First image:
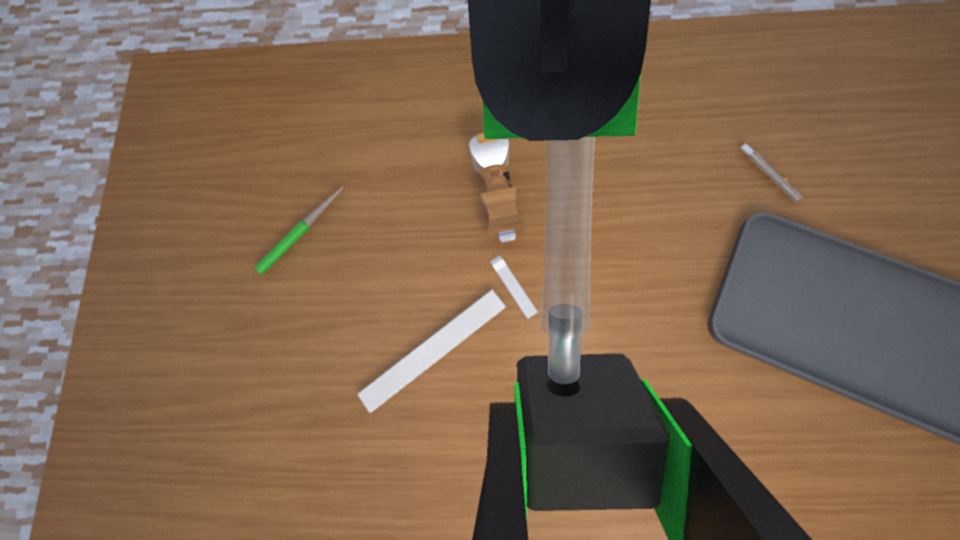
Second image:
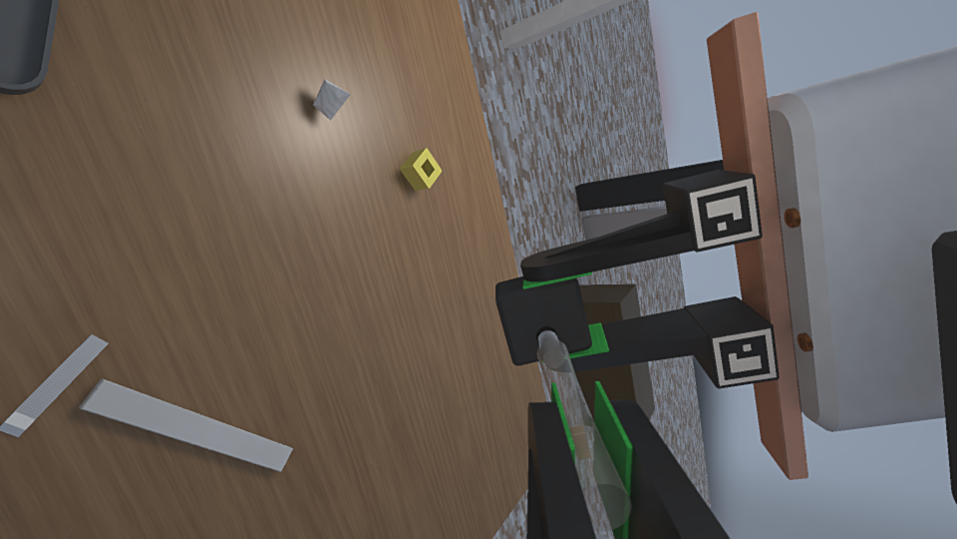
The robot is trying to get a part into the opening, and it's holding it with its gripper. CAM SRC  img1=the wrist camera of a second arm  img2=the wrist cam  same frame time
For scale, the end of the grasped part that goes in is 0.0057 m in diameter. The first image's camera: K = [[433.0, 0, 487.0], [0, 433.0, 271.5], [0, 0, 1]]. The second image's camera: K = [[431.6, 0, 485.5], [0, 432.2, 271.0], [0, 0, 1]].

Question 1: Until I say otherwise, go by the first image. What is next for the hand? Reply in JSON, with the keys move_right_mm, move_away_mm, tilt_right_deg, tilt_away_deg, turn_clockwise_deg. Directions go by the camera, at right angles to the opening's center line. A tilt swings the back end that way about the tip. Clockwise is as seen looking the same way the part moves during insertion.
{"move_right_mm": 0.0, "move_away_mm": 0.0, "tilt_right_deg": 0, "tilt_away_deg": 0, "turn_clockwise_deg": 0}
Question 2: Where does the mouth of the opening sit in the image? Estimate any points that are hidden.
(563, 386)
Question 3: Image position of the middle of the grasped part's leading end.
(563, 374)
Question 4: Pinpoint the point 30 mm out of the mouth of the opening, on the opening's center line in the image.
(567, 229)
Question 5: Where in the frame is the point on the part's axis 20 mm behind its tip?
(566, 273)
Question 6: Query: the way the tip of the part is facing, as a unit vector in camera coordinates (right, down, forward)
[0.04, 0.93, 0.37]
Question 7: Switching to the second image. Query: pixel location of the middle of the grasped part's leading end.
(547, 339)
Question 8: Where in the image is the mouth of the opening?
(546, 336)
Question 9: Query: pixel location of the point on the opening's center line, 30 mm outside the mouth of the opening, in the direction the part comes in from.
(562, 385)
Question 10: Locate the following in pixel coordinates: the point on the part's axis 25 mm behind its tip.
(561, 380)
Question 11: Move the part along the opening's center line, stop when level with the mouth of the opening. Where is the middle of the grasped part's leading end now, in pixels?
(546, 336)
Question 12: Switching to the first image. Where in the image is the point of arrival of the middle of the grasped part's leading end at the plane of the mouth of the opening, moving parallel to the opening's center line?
(563, 386)
